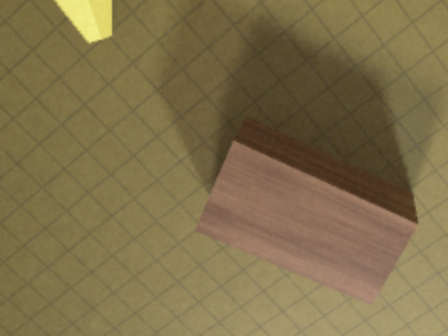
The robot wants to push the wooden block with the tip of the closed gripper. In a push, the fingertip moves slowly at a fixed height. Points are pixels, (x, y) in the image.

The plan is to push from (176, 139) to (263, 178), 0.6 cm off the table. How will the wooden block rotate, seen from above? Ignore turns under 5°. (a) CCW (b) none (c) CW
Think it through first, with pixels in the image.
In the image, it goes mostly right.
The center of mass is at (309, 210). Projected to the push's height, it's at (310, 200).
The push's line passes through the center of mass.
Pushing right, through the center of mass, slides it with almost no turn.
Answer: b
